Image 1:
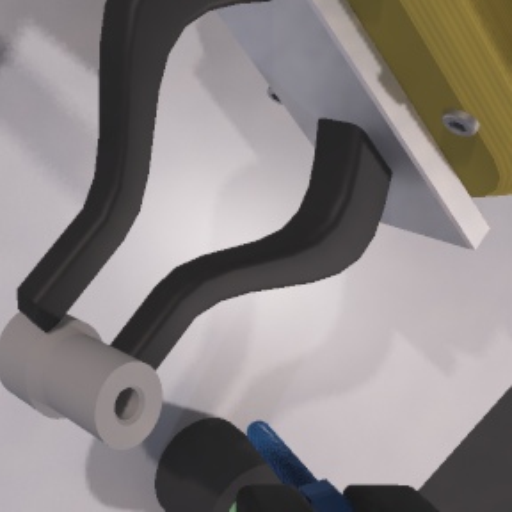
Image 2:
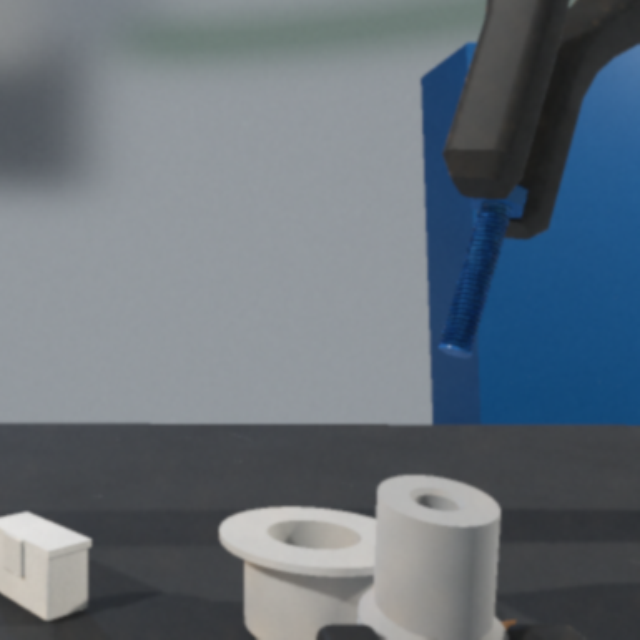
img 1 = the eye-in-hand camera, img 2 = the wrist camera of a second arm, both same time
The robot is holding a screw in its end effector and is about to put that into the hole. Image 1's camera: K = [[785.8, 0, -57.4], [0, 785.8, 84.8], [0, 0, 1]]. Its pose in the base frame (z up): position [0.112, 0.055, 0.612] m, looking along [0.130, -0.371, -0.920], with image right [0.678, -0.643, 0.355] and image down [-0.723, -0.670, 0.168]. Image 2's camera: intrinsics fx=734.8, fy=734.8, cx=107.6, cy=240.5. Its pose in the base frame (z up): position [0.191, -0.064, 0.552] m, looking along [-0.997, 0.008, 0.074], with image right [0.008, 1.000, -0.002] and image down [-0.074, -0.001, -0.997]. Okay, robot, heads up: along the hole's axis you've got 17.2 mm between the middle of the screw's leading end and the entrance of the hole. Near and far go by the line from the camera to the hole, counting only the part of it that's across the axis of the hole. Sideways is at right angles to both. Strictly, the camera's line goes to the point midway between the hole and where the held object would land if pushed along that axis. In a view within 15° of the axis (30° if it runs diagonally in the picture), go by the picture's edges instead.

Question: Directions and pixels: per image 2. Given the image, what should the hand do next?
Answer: Tilt the screw's tail end 12° left and 27° toward the camera, pivoting on its tip. Shift the screw 0.9 mm left and 5.2 mm away from the camera. Then push it straight in.

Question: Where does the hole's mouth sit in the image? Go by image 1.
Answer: (129, 405)

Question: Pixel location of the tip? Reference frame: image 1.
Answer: (258, 432)

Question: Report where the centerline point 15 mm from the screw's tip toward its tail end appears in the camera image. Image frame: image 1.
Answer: (316, 501)

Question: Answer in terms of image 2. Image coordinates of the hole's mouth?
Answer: (437, 499)

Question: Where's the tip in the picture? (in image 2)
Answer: (454, 352)

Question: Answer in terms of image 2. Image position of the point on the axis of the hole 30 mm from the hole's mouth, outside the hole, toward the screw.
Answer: (451, 216)

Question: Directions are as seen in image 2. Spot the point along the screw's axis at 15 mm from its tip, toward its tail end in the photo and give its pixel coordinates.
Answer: (494, 214)

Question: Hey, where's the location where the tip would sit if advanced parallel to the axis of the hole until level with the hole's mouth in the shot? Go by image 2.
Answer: (445, 522)

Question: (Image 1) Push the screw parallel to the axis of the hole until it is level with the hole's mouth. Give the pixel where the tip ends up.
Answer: (155, 379)
